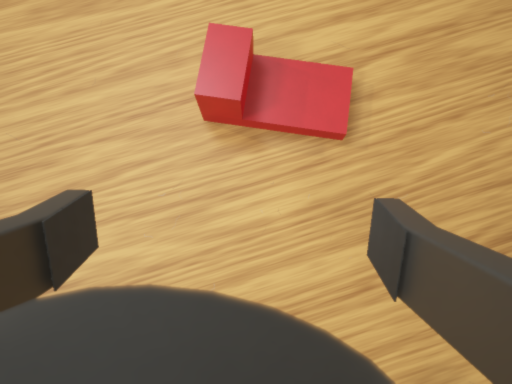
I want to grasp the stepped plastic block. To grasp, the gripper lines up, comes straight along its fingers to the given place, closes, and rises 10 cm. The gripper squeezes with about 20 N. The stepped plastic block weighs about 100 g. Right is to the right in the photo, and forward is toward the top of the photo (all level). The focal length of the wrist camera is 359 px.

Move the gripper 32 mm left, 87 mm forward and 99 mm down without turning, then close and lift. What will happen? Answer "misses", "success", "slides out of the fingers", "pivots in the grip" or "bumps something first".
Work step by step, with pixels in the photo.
Open fingertips: (125, 115) and (272, 119)
Their height above the table: 17 mm
Way in: clear.
The fingers overlap it by 17 mm from their tips.
Width at the pads: 30 mm
Once gripped, the pads press on it about 5° from head-on.
Weight: about 100 g
Center of mass: (258, 86)
The pads can hold that.
Answer: success

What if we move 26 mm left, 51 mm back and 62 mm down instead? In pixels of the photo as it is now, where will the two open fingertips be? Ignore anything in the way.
(88, 334) and (288, 340)

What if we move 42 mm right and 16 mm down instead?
(211, 224) and (458, 231)

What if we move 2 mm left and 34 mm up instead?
(35, 202) and (398, 213)

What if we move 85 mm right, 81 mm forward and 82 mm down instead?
(294, 113) and (454, 117)

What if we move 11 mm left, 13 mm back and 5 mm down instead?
(70, 255) and (340, 263)

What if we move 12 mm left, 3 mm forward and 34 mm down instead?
(103, 223) and (322, 229)

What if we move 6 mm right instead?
(111, 219) and (386, 227)
